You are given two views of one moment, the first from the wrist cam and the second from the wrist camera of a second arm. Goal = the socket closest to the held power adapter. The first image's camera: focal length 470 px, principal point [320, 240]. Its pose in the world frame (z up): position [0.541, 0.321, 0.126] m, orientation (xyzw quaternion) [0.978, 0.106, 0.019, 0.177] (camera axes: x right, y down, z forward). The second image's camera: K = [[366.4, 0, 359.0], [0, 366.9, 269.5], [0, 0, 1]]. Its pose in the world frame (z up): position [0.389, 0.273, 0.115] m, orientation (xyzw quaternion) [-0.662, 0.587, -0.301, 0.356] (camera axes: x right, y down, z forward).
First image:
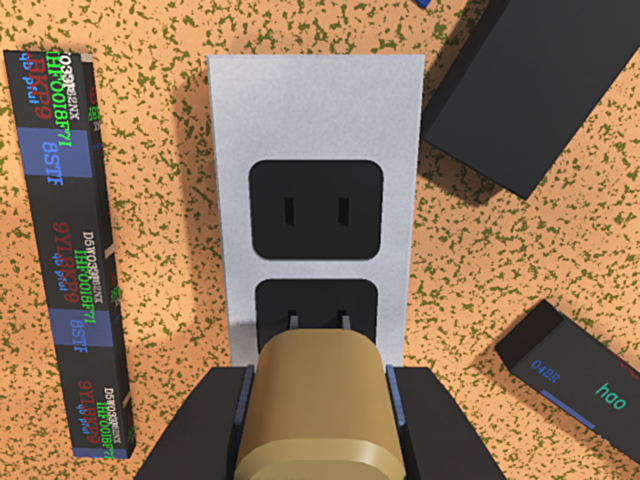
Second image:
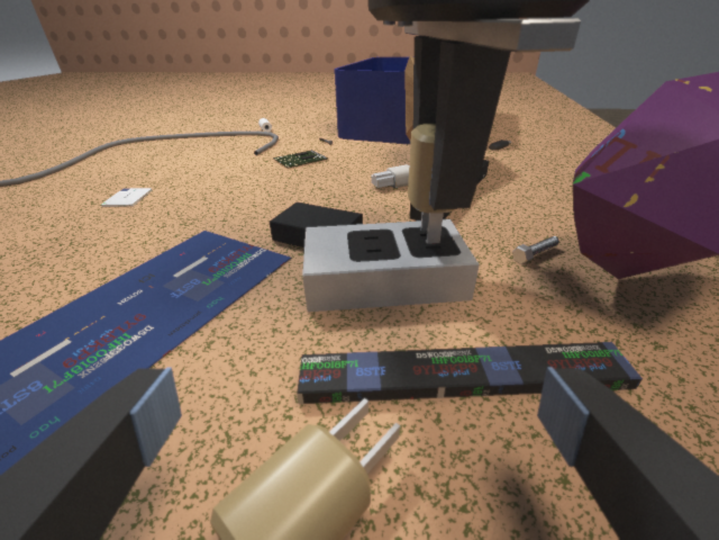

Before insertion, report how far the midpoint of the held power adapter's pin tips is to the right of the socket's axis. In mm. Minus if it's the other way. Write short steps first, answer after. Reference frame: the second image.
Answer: Tip at [429, 236], socket at [429, 240]
Gap along the axis ≈ 1.8 mm
Pushed straight in, it lands at [429, 239]
Its miss has a component of 0.5 px left
Scale that way ≈ 2.01 px/mm
Offset = 0.5 / 2.01 = 0.2 mm
=> -0.2

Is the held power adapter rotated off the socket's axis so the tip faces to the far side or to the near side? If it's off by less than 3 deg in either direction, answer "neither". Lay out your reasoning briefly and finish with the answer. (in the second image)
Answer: Tip at [429, 236]
10 mm back along its center line: [431, 218]
If it were straight, that would be at [431, 218]
The difference has a component of 0.0 px to the near side
At about 0.92 px/mm, that's 0.0 / 0.92 = 0.0 mm
Its back end leans asin(0.0 / 10) = 0° that way
=> neither

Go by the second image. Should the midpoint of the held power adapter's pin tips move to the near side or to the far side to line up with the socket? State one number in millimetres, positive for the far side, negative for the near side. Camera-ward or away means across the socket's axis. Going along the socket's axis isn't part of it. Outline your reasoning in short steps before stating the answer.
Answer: The second image: tip at [429, 236], socket at [429, 240]
The first image: tip at [320, 326], socket at [316, 322]
Let g be the gap along the axis, d the offset away from the second image's camera, and s the offset to the right in the second image
s ≈ -0.3 mm
In the second image it looks 2.0 mm out along the axis: 0.87 g + 0.49 d = 2.0
In the first image it looks 0.9 mm across the axis (right is positive): 0.96 d - 0.27 s = 0.9
Solving: g = 1.8 mm, d = 0.9 mm
=> -0.9

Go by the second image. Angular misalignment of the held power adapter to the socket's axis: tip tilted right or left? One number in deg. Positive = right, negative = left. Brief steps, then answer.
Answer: Tip at [429, 236]
10 mm back along its center line: [431, 218]
If it were straight, that would be at [431, 218]
The difference has a component of 0.0 px right
At about 2.08 px/mm, that's 0.0 / 2.08 = 0.0 mm
Its back end leans asin(0.0 / 10) = 0° that way
=> 0
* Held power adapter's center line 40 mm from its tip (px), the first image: [320, 449]
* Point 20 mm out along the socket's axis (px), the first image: [315, 371]
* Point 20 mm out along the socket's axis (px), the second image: [433, 204]
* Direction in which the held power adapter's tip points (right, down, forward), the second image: [0.02, 0.82, 0.57]
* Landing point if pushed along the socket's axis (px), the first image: [320, 322]
